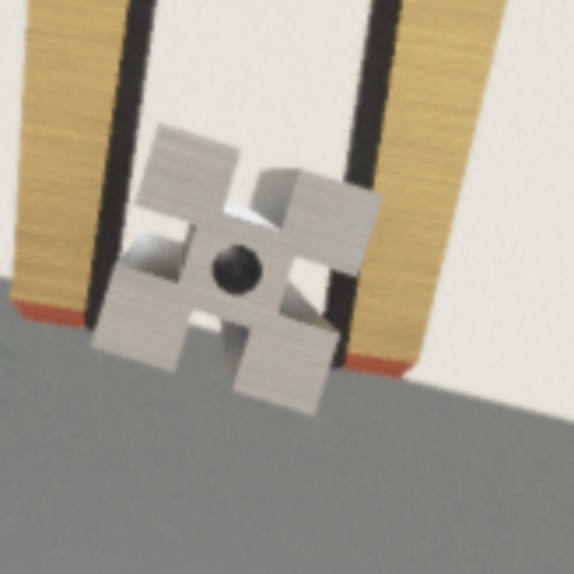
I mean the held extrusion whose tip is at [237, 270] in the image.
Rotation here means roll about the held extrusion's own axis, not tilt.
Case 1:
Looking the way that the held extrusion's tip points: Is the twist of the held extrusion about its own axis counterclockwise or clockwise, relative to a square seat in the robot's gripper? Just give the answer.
Counterclockwise
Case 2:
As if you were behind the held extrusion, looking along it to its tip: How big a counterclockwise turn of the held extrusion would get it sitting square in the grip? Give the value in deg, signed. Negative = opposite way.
-8.5
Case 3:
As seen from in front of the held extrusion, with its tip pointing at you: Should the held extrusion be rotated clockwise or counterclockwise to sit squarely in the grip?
Counterclockwise
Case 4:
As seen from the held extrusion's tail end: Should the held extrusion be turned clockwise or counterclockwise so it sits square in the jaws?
Clockwise
